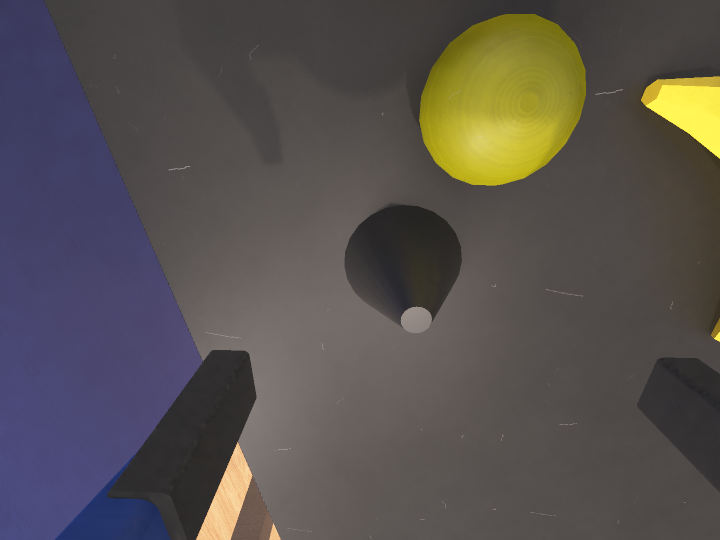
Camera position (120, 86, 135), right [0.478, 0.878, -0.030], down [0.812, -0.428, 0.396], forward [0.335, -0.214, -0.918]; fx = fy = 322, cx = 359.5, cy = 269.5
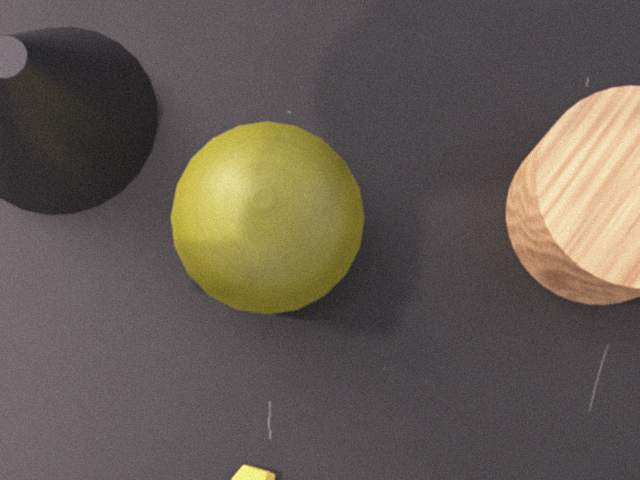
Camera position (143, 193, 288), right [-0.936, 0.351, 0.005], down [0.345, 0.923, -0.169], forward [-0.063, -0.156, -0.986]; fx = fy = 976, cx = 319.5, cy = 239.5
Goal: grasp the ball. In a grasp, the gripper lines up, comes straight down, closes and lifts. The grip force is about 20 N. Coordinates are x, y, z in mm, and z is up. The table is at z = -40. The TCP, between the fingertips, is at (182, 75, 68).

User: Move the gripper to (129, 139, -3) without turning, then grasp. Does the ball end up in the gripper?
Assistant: Yes

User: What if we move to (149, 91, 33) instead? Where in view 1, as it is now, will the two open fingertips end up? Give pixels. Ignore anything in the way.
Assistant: (268, 207) and (591, 208)

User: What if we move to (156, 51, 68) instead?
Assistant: (114, 337) and (517, 344)

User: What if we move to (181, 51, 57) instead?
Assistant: (202, 375) and (529, 381)
